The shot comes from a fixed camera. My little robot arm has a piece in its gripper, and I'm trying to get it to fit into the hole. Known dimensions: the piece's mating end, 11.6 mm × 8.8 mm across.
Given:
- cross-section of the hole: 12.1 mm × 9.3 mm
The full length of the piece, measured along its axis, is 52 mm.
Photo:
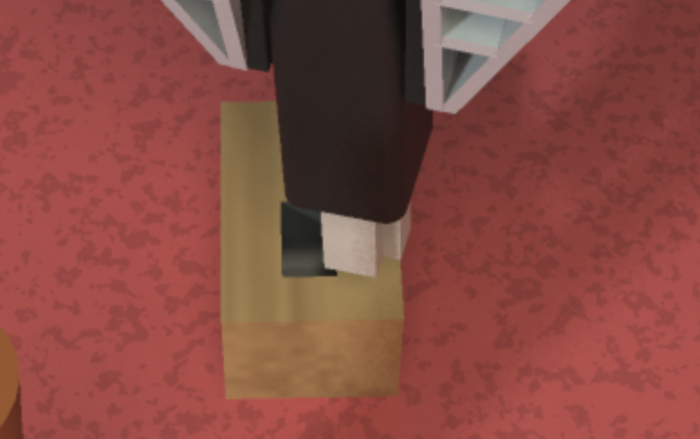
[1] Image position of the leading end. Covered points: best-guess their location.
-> (362, 236)
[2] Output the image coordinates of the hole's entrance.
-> (308, 238)
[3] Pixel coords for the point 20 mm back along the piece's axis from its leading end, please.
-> (358, 134)
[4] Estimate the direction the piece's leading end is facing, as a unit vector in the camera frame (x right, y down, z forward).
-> [0.08, 0.54, 0.84]
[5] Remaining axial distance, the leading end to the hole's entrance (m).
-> 0.0065 m
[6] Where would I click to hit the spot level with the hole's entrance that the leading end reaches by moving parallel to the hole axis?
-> (361, 267)
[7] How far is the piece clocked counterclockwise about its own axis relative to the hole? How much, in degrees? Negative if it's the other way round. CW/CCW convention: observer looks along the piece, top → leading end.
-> -17
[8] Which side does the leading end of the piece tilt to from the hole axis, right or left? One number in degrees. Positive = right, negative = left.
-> +3
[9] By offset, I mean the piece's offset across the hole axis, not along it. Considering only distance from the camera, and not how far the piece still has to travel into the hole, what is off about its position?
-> It is too close to the camera
